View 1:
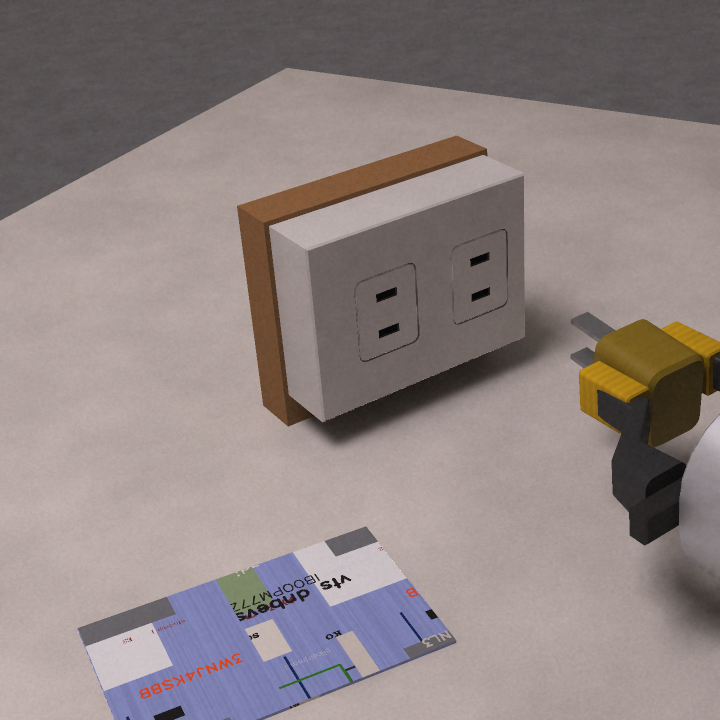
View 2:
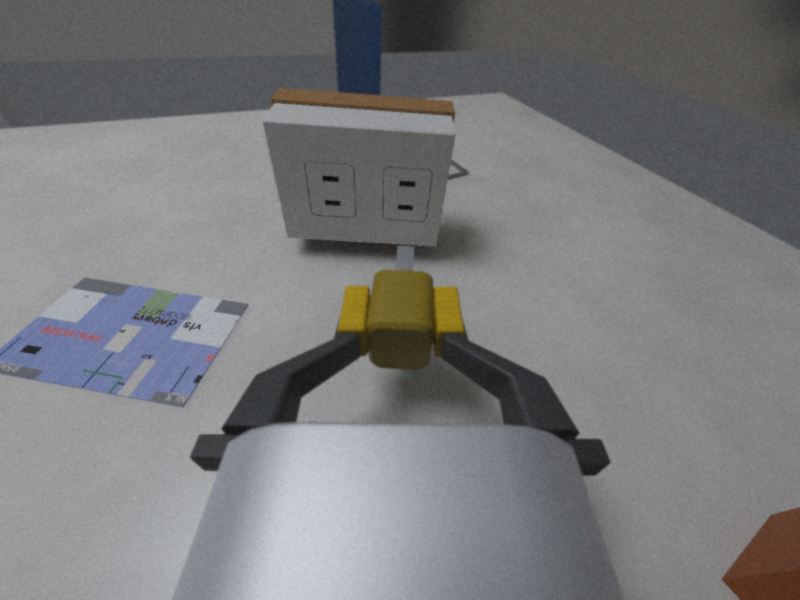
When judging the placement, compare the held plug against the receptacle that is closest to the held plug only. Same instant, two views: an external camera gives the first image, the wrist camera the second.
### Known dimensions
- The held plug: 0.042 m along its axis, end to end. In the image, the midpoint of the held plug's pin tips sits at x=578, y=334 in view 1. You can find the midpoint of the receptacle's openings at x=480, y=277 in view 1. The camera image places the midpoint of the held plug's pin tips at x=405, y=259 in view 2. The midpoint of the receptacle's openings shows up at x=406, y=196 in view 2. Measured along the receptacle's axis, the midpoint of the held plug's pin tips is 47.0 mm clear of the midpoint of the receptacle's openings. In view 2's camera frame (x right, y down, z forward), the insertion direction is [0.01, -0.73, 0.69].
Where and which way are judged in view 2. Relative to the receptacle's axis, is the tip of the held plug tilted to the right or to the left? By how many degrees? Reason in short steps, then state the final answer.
Tip at x=405, y=259
30 mm back along its center line: x=401, y=320
If it were straight, that would be at x=405, y=316
The difference has a component of 4.5 px to the left
At about 2.97 px/mm, that's 4.5 / 2.97 = 1.5 mm
Its tail end leans asin(1.5 / 30) = 3° that way, so its tip points to the right
Answer: Right, 3°

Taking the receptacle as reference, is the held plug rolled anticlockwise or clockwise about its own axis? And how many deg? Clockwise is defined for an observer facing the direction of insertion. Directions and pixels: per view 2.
Anticlockwise, 3°

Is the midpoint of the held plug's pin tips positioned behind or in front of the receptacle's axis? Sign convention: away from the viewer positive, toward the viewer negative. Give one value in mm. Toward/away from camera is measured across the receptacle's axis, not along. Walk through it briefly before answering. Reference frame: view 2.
View 2: tip at x=405, y=259, receptacle at x=406, y=196
View 1: tip at x=578, y=334, receptacle at x=480, y=277
Let g be the gap along the axis, d the offset away from view 2's camera, and s the offset to the right in view 2
s ≈ -0.3 mm
In view 2 it looks 23.8 mm out along the axis: 0.49 g + 0.87 d = 23.8
In view 1 it looks 33.5 mm out along the axis: 0.71 g + 0.5 d + 0.5 s = 33.5
Solving: g = 46.6 mm, d = 1.1 mm
Answer: 1.1

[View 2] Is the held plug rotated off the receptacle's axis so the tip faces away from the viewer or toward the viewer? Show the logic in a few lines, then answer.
If it were straight, the held plug would be seen about 40° from end-on
It's seen about 43° from end-on
Its tail end leans 43 - 40 = 3° away from the viewer, so its tip points toward the viewer
Answer: Toward

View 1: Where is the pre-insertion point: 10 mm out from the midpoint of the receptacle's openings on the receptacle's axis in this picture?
x=499, y=288

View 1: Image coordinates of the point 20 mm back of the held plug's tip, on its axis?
x=623, y=366

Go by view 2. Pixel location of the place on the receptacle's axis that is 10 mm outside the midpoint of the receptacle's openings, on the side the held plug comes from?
x=406, y=207

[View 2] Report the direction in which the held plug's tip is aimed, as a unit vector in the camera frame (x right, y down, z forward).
[0.06, -0.76, 0.64]

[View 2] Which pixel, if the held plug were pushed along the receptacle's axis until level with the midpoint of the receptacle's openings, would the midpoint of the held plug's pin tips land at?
x=405, y=197

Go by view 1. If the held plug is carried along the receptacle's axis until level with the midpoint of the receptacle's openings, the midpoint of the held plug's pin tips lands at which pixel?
x=479, y=279
